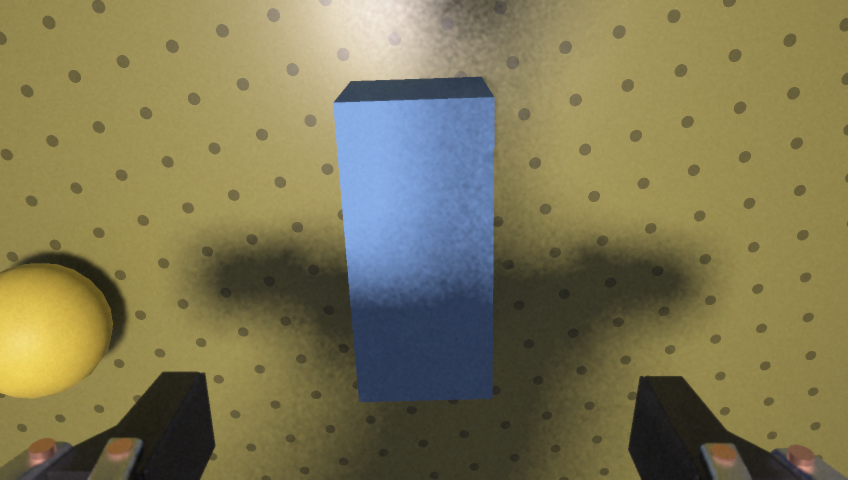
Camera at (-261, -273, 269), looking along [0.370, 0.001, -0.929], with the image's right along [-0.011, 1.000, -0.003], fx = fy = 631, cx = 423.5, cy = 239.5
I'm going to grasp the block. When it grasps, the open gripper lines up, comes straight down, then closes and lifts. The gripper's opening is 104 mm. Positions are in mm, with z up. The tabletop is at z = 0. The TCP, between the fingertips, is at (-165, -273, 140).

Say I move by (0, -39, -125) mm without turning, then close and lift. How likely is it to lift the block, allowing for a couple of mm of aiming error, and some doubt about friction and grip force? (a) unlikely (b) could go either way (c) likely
a

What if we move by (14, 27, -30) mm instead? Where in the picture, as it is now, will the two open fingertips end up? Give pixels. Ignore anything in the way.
(337, 387) and (685, 390)

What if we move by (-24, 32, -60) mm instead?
(362, 233) and (685, 236)
